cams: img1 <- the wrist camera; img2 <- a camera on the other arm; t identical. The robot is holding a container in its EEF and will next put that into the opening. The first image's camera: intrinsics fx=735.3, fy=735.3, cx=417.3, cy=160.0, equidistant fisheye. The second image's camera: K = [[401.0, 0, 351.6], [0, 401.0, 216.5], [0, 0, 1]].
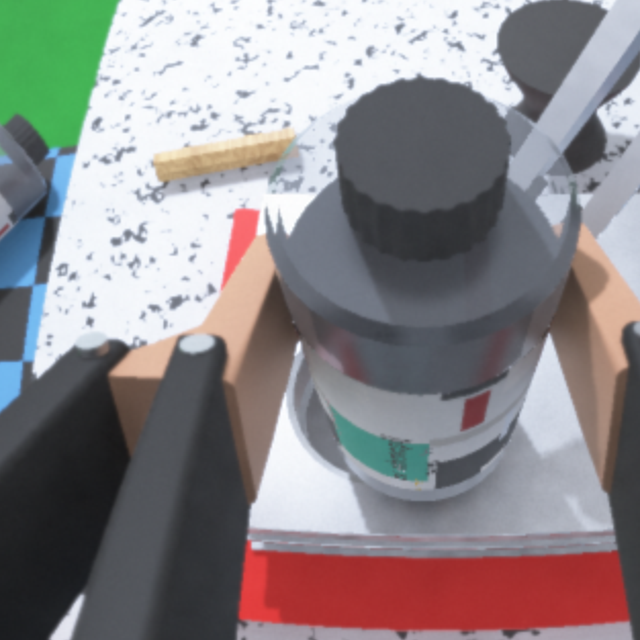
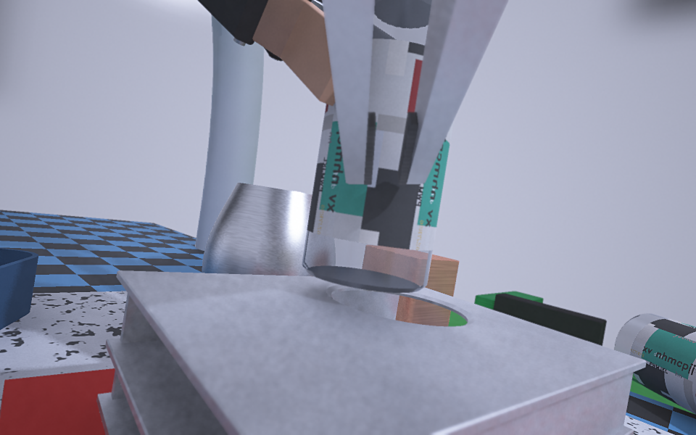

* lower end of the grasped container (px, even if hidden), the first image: [422, 416]
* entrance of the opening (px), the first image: [384, 390]
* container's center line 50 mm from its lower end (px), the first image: [422, 337]
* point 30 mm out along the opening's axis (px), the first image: [376, 346]
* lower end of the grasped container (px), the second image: [363, 277]
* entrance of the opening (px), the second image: [398, 302]
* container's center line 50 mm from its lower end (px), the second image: [383, 146]
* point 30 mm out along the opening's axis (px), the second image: [412, 223]
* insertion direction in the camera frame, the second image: [-0.17, 0.99, 0.01]
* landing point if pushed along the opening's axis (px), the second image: [360, 295]
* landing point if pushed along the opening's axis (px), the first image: [422, 423]
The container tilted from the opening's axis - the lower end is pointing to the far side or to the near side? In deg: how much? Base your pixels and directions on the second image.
far side, 0.7°
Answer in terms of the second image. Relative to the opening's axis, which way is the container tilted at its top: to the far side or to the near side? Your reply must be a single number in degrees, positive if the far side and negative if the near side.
-0.7
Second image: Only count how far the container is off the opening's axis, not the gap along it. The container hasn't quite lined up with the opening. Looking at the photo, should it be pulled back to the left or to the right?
It should be pulled back to the right.
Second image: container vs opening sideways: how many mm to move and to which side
14.6 mm, right
